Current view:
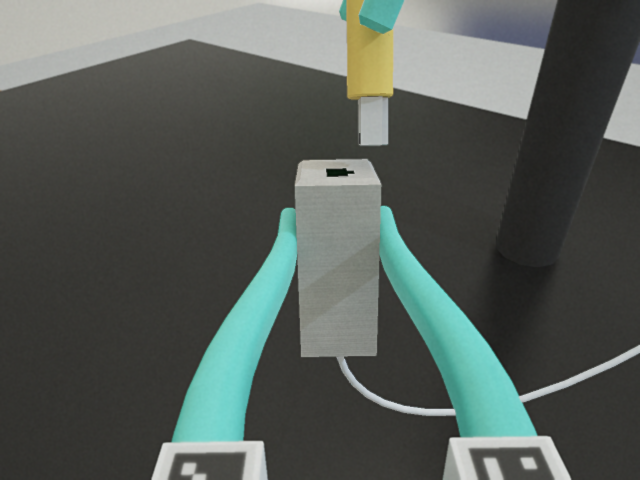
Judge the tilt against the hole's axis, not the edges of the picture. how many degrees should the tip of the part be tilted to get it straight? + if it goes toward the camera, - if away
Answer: -9°
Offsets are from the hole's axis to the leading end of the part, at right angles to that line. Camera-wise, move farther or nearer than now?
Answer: Nearer
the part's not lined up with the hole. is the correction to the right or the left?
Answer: to the left
